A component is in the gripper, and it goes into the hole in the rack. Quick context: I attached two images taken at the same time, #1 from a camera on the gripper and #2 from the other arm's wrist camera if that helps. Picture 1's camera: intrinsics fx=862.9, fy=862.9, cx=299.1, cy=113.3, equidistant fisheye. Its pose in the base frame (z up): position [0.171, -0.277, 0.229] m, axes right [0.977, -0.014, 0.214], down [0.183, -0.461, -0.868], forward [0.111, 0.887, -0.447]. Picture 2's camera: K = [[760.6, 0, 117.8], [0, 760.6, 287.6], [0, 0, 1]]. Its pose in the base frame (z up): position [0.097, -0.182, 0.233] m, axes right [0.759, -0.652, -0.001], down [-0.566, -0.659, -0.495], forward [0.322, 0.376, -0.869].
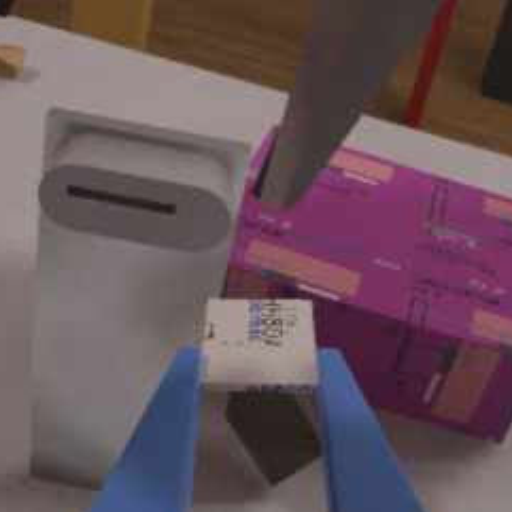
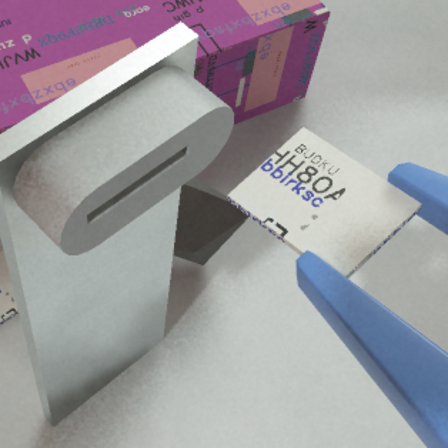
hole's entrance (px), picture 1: (120, 201)
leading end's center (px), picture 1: (259, 302)
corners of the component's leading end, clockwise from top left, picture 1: (208, 298), (311, 299), (310, 307), (208, 305)
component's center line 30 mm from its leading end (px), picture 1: (258, 381)
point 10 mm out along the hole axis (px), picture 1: (113, 227)
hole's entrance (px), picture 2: (139, 184)
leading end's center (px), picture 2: (265, 163)
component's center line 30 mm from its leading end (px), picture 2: (374, 239)
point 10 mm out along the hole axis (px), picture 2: (176, 217)
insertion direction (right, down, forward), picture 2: [-0.65, -0.66, 0.38]
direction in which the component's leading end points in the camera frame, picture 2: [-0.64, -0.60, 0.48]
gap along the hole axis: 3.1 mm
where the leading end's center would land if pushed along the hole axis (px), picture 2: (255, 155)
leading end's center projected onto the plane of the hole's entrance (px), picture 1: (259, 294)
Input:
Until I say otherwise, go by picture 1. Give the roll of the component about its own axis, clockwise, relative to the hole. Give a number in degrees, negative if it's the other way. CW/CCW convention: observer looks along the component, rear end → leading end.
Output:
-10.5
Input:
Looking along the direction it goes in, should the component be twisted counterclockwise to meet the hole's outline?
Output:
No.
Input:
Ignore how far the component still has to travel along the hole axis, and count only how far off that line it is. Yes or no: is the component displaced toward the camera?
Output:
No
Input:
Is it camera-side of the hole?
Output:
No.
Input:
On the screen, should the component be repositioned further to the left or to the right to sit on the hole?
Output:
It should be repositioned further to the left.
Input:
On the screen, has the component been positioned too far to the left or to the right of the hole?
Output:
It has been positioned too far to the right.
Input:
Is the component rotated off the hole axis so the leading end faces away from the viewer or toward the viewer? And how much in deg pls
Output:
away, 7.1°
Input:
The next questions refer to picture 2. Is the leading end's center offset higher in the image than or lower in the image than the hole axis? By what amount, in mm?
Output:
higher, 19.6 mm
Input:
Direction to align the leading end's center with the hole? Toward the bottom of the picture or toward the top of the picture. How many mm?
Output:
down, 19.6 mm
